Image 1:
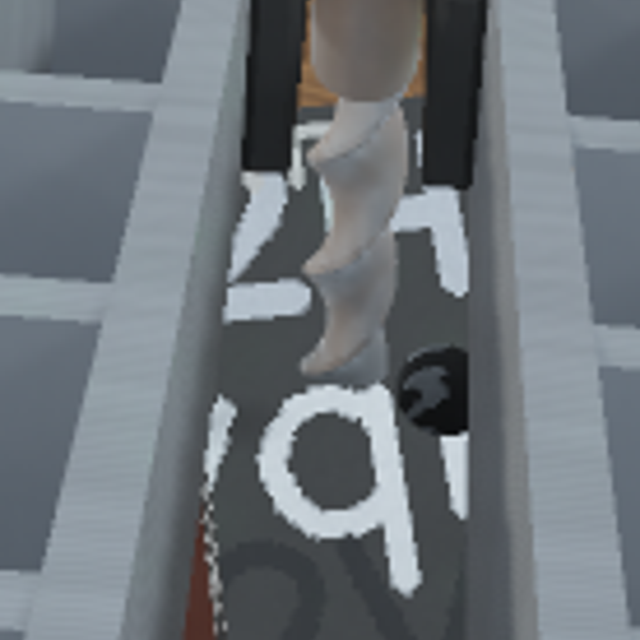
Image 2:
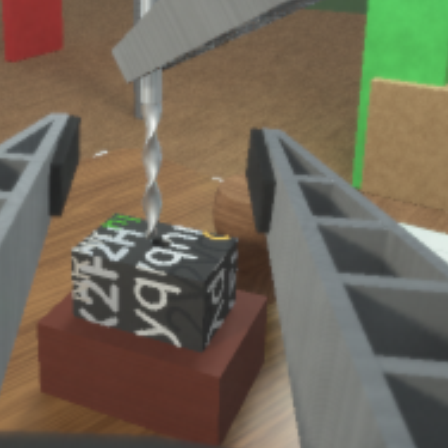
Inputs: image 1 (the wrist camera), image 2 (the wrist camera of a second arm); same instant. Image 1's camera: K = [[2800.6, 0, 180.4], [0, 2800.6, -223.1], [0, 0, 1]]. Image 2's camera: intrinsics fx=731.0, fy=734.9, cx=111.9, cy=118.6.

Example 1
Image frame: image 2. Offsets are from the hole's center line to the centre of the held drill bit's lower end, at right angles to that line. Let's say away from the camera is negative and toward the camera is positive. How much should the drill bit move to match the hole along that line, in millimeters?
-6.8 mm
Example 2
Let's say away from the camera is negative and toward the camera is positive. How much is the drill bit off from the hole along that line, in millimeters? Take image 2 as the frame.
+6.8 mm
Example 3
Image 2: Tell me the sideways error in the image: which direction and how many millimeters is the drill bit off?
Left, 2.9 mm
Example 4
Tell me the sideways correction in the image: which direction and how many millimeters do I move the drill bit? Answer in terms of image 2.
Right, 2.9 mm
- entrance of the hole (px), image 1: (444, 390)
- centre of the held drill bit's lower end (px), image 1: (343, 368)
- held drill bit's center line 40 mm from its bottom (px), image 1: (362, 81)
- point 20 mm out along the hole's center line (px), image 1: (463, 266)
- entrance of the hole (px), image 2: (161, 242)
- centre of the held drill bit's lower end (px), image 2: (151, 234)
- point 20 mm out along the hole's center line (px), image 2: (161, 184)
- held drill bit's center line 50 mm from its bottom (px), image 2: (151, 78)
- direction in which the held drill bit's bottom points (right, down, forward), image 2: [0.02, 0.95, 0.30]
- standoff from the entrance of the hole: 6.0 mm
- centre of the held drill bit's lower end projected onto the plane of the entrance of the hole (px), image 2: (151, 252)
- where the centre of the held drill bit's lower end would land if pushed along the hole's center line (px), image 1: (340, 403)
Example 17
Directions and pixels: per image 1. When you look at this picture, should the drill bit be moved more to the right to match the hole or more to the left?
right
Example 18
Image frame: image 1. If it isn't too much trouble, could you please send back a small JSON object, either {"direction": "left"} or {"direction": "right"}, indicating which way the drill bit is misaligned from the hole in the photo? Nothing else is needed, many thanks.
{"direction": "left"}
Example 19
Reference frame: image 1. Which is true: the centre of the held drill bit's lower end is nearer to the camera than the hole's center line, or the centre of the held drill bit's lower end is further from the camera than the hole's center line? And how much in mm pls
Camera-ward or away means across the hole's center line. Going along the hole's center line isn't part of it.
nearer, 2.0 mm
